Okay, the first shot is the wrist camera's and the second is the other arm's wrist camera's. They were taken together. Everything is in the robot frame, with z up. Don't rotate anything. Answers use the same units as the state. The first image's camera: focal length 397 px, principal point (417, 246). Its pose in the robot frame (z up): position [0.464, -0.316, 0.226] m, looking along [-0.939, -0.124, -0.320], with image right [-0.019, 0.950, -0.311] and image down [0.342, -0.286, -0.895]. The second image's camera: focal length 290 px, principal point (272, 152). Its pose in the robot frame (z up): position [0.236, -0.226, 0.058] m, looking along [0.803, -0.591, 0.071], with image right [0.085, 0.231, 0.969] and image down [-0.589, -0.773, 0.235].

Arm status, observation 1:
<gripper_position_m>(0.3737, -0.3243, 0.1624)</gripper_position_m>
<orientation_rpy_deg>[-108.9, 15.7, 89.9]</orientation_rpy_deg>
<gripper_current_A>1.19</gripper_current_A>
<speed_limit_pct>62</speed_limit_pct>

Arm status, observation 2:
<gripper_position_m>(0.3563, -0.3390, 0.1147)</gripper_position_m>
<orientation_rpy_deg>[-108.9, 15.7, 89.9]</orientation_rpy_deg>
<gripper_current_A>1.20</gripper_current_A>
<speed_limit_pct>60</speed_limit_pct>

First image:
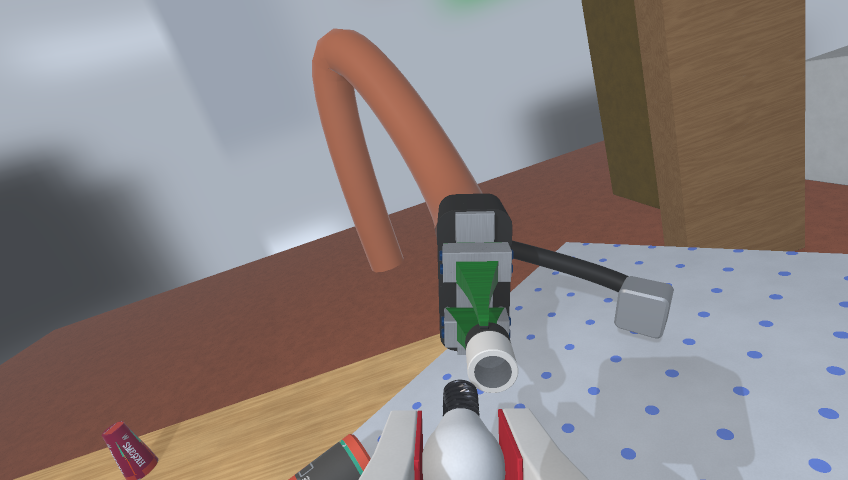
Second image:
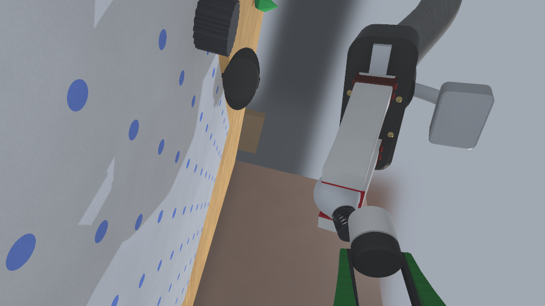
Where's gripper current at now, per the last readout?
1.20 A
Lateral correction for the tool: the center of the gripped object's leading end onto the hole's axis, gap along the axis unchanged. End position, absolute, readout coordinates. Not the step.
(0.3566, -0.3246, 0.1177)
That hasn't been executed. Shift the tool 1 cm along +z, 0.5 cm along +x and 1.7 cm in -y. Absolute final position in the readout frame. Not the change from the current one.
(0.3613, -0.3560, 0.1247)
